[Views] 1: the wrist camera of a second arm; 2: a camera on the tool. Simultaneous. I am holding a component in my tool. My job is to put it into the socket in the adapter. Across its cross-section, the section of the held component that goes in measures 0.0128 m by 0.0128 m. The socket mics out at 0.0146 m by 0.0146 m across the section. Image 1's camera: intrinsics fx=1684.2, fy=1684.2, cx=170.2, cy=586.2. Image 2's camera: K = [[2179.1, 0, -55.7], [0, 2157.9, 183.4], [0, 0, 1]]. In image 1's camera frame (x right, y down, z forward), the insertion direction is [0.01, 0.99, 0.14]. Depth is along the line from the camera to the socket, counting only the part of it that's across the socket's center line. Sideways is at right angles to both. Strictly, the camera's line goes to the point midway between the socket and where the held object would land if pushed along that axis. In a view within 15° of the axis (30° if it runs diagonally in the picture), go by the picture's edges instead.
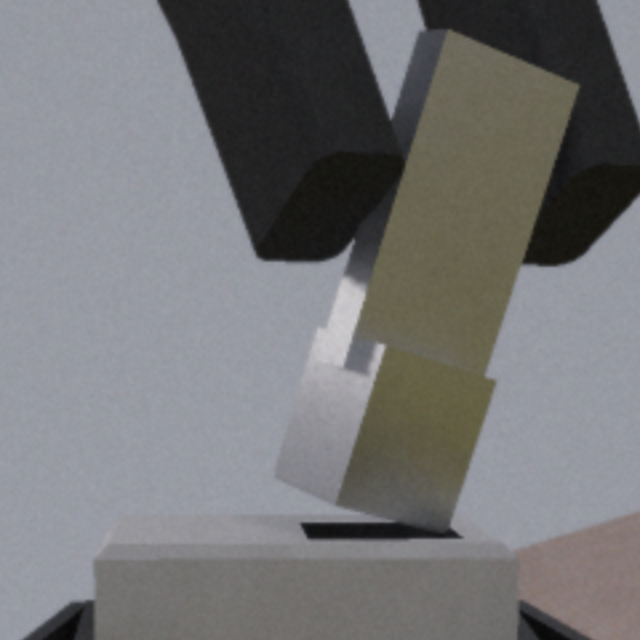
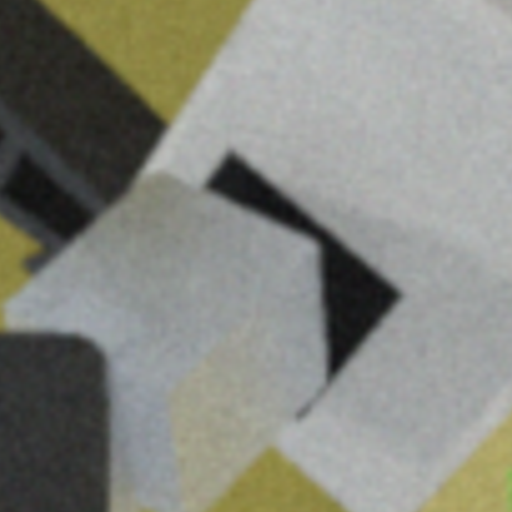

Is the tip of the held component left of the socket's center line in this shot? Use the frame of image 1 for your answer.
Yes
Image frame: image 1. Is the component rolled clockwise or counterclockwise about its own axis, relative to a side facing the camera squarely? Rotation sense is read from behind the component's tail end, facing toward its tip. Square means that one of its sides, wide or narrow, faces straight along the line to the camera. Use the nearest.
Counterclockwise
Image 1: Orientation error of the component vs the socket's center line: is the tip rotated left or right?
Left
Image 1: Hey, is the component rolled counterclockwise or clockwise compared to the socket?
Counterclockwise
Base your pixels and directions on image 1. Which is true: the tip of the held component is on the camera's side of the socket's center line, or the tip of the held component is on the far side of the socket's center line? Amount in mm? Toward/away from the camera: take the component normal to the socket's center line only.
Camera's side, 1.5 mm
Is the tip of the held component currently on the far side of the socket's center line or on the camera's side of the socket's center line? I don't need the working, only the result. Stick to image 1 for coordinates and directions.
Camera's side
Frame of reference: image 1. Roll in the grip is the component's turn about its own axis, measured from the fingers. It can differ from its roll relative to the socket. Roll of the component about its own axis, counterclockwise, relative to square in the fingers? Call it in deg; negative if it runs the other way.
-1
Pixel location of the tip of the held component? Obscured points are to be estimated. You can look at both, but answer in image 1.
(357, 506)
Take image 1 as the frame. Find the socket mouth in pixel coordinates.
(378, 530)
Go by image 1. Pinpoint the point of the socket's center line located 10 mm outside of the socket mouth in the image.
(380, 427)
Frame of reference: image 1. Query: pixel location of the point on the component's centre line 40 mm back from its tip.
(488, 95)
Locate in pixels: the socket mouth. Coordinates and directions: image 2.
(264, 288)
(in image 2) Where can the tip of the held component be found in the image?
(245, 272)
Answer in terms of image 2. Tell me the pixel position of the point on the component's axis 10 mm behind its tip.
(148, 367)
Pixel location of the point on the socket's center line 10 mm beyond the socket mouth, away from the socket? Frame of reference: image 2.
(187, 359)
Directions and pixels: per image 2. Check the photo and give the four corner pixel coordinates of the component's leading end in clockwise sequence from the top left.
(162, 170), (317, 243), (327, 373), (180, 298)
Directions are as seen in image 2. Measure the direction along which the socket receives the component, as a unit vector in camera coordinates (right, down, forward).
[0.59, -0.42, 0.69]
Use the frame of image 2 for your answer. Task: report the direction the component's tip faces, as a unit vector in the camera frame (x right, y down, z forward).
[0.67, -0.58, 0.46]
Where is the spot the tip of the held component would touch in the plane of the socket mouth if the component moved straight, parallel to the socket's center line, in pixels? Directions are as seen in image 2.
(264, 255)
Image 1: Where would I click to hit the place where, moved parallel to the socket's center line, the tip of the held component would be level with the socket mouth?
(357, 532)
